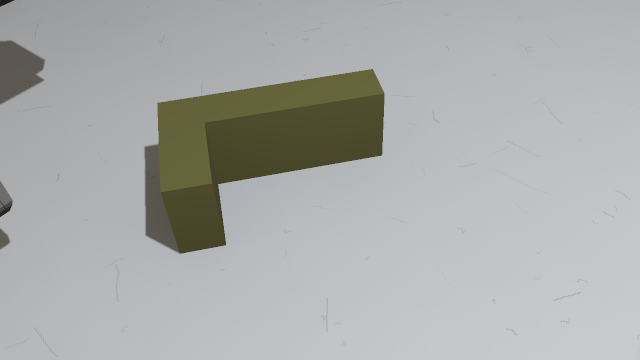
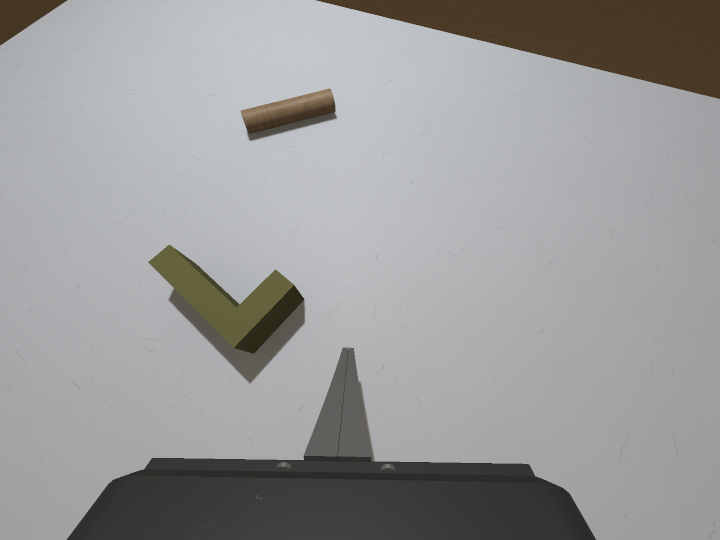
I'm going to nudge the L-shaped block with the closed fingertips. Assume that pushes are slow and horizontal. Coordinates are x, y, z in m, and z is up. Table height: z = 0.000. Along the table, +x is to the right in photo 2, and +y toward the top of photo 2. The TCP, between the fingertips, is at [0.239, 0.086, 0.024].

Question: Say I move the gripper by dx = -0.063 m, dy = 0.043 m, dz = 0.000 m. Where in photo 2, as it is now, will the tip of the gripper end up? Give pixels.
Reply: [249, 283]

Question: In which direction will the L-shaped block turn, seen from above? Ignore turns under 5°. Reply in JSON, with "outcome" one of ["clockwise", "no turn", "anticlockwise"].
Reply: {"outcome": "anticlockwise"}

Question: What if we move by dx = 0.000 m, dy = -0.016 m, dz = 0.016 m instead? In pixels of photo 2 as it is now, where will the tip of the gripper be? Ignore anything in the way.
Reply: [346, 387]

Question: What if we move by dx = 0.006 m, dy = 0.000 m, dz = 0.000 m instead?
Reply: [359, 355]
